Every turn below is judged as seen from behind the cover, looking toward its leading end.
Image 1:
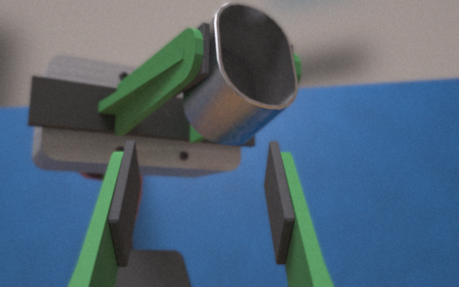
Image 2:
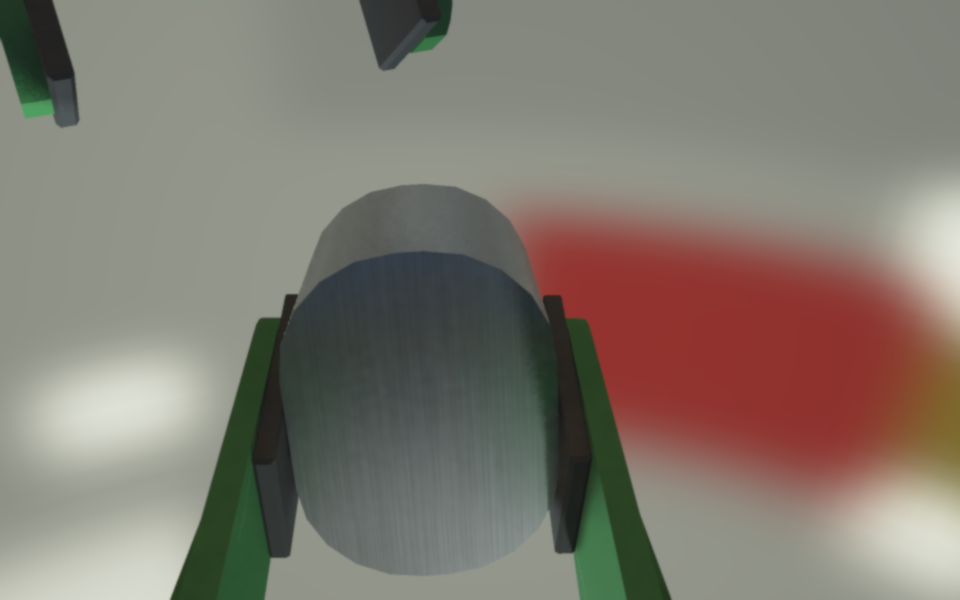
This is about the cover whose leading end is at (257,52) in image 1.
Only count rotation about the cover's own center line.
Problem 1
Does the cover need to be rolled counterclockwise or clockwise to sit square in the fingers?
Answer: clockwise
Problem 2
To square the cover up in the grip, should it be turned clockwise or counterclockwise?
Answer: clockwise
